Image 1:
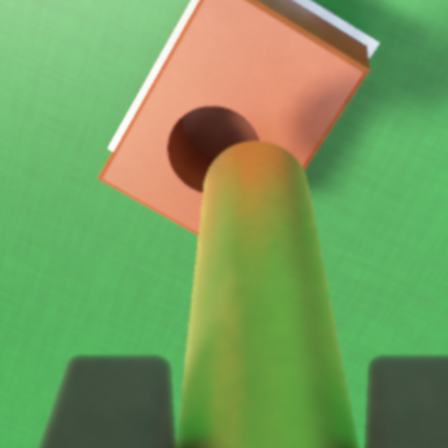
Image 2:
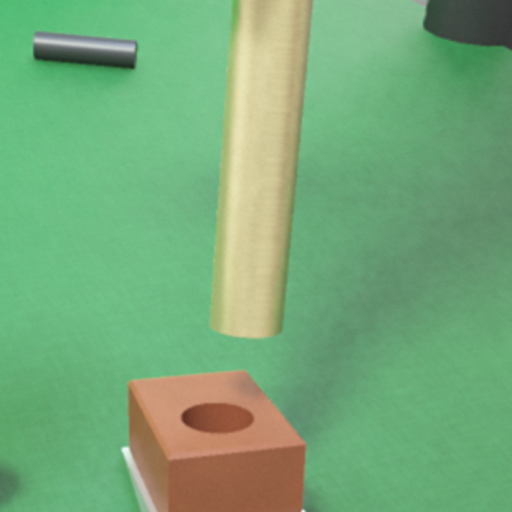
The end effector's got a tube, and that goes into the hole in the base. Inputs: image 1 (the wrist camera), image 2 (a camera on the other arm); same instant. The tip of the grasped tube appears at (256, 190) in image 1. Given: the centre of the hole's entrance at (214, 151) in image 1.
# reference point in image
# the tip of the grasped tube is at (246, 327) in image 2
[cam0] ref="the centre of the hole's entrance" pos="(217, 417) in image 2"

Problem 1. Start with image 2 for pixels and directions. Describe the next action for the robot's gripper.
Swing the tube's tail end 3° left and 5° to the near side, pivoting on its leading end. Move the tube 7 mm left and 8 mm to the near side. Then guide it straight in.
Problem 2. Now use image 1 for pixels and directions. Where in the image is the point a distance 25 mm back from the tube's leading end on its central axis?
(258, 244)
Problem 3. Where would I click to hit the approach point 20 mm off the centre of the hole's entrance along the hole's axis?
(200, 186)
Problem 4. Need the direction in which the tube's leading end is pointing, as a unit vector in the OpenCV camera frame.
[-0.05, -0.35, 0.94]
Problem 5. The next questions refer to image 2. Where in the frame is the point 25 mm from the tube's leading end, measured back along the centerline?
(254, 230)
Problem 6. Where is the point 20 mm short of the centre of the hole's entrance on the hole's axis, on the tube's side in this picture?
(218, 345)
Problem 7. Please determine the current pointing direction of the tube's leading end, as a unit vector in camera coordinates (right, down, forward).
[-0.07, 0.94, 0.33]
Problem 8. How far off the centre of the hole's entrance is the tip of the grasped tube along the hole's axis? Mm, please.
22 mm
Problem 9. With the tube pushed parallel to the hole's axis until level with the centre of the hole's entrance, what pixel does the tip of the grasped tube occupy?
(243, 406)
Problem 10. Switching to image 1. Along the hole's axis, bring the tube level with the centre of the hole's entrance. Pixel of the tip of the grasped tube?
(265, 151)
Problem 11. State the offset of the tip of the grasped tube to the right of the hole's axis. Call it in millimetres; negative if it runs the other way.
+10
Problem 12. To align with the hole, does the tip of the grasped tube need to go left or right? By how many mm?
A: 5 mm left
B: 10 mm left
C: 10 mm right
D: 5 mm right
B
